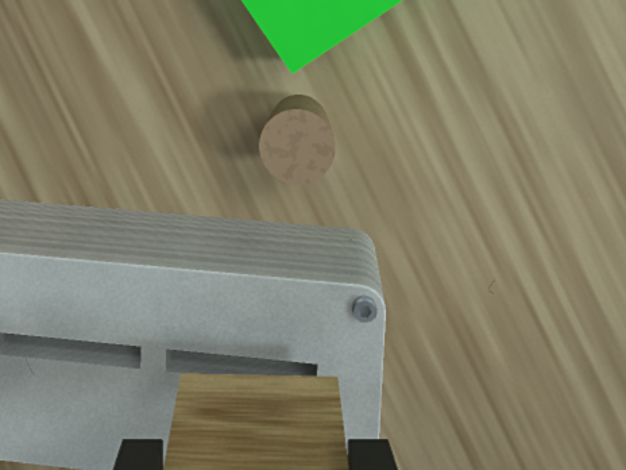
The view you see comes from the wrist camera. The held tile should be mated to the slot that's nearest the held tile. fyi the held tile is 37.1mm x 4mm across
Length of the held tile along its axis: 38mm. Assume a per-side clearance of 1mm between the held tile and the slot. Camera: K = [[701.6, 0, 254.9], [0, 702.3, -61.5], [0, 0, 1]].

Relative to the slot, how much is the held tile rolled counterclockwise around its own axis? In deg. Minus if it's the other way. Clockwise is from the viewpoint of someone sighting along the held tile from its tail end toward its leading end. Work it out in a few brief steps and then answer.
Across its leading end, its midline runs from (180, 380) to (337, 383)
Matched to the slot, that would run from (180, 377) to (337, 386)
So it's rolled about 2° counterclockwise
Final answer: 2
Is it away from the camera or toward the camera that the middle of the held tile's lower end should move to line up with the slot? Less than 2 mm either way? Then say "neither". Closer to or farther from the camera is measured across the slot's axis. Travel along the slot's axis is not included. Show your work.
Leading end at (259, 382), slot at (240, 367)
Gap along the axis ≈ 13.1 mm
Pushed straight in, it lands at (263, 348)
Its miss has a component of 23.7 px toward the camera
Scale that way ≈ 3.81 px/mm
Offset = 23.7 / 3.81 = 6.2 mm
Final answer: Away
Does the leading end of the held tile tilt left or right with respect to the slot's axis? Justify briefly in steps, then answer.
Leading end at (259, 382)
20 mm back along its center line: (256, 453)
If it were straight, that would be at (251, 445)
The difference has a component of 6.5 px right
At about 4.83 px/mm, that's 6.5 / 4.83 = 1.3 mm
Its tail end leans asin(1.3 / 20) = 4° that way, so its leading end points left
Final answer: Left
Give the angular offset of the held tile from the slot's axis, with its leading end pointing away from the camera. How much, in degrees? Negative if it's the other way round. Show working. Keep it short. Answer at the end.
If it were straight, the held tile would be seen about 34° from end-on
It's seen about 39° from end-on
Its tail end leans 39 - 34 = 5° away from the camera, so its leading end points toward the camera
Final answer: -5
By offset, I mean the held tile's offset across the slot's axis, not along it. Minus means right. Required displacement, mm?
4.9 mm
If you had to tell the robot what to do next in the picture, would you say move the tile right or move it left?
I'd say move it left.
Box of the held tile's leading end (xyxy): [180, 372, 337, 391]
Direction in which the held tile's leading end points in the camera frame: [0.03, -0.12, 0.99]
